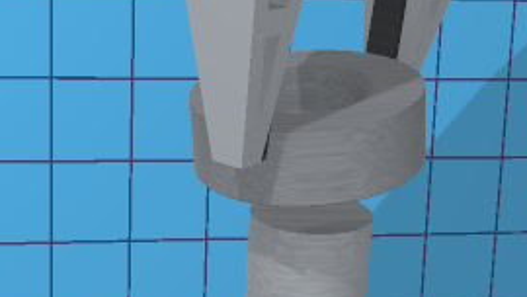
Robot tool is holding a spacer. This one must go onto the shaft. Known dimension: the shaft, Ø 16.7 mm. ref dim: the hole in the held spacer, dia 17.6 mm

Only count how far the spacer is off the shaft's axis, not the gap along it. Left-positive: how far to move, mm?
-0.7 mm

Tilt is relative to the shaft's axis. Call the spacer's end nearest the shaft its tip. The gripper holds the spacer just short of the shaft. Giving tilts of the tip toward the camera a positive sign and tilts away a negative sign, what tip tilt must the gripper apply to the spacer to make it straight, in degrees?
+4°

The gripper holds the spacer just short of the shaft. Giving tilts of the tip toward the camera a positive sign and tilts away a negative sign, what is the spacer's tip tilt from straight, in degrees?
-4°

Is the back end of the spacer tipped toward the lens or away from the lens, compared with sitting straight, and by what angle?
Toward the lens, 4°

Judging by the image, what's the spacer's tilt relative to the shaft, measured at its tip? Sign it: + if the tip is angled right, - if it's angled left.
6°

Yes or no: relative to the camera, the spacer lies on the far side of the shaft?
No
